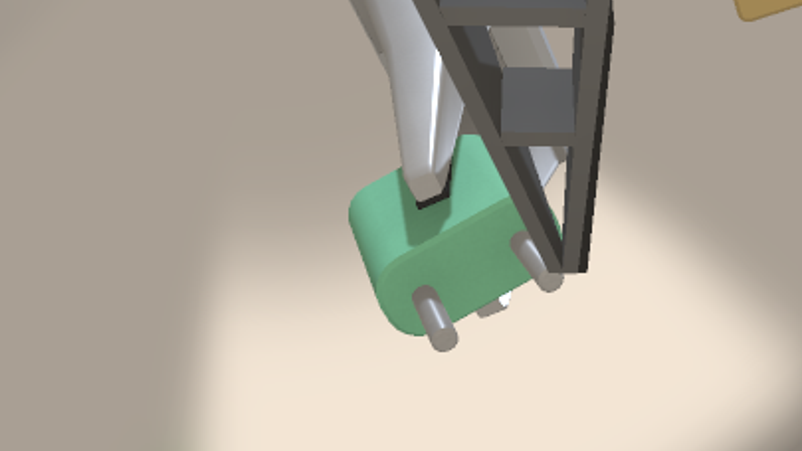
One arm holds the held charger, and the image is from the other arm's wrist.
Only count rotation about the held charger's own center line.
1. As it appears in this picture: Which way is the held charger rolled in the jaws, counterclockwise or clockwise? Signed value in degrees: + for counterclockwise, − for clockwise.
0.8
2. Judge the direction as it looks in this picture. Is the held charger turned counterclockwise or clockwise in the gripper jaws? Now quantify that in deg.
0.8° counterclockwise
